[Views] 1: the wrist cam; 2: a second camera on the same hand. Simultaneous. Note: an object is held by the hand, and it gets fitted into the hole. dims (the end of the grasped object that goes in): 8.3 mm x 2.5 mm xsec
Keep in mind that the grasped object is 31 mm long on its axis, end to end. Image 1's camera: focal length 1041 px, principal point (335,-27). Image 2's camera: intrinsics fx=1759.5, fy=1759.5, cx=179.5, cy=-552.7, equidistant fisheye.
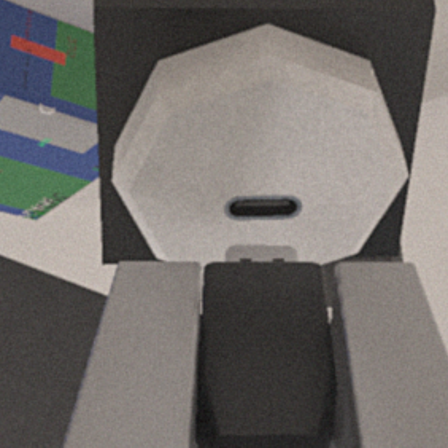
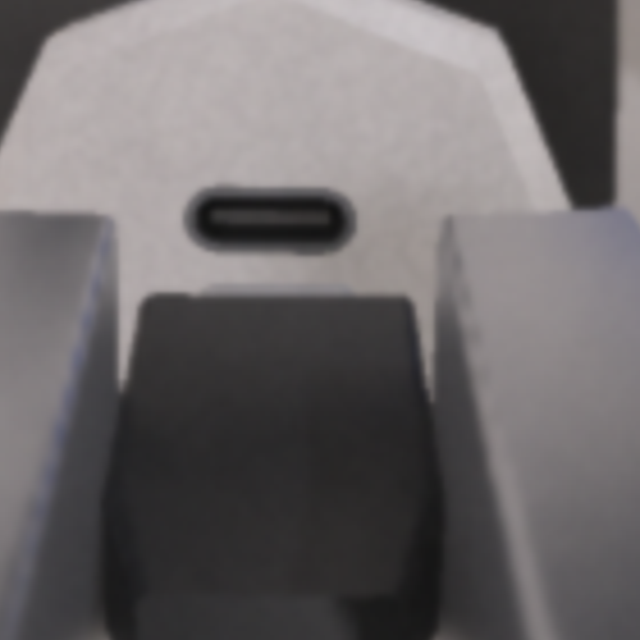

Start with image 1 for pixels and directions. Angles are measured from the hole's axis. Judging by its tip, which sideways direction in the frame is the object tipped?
Right
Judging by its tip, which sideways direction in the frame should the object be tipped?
Left
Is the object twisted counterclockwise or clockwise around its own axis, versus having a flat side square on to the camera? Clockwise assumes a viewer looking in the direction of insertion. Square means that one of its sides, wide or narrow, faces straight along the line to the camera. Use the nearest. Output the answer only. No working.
clockwise
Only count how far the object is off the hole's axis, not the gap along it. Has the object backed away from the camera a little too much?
No
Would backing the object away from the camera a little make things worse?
No
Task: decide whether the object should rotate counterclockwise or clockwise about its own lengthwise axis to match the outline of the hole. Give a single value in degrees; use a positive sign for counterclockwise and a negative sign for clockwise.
0.0
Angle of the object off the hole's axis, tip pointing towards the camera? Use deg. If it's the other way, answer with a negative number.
-10.3
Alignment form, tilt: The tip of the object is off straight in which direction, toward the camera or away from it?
The tip is off straight by 10.3° away from the camera.
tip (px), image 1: (261,253)
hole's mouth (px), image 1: (263,207)
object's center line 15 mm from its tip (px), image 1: (263,340)
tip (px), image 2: (277,302)
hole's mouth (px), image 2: (269,220)
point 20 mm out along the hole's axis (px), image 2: (244,316)
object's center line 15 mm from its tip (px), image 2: (274,446)
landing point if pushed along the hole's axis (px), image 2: (286,256)
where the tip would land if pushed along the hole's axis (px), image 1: (256,194)
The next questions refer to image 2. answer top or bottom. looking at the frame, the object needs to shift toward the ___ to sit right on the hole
top
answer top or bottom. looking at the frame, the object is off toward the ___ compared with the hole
bottom
